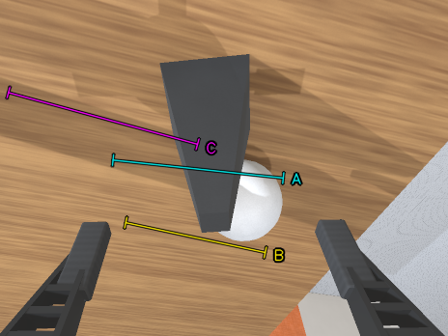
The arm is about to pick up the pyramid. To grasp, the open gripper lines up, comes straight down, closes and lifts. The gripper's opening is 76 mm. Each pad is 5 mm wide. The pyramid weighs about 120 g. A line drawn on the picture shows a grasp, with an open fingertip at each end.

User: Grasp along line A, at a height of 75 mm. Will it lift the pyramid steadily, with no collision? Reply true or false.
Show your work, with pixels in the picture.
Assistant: Open fingertips: (113, 160) and (283, 178)
Way in: clear.
The fingers overlap it by 26 mm from their tips.
Width at the pads: 24 mm
Once gripped, the pads press on it about 15° from head-on.
Weight: about 120 g
Center of mass: (209, 123), 3 mm horizontally from the middle of where it's gripped
The pads can hold that.
Answer: true
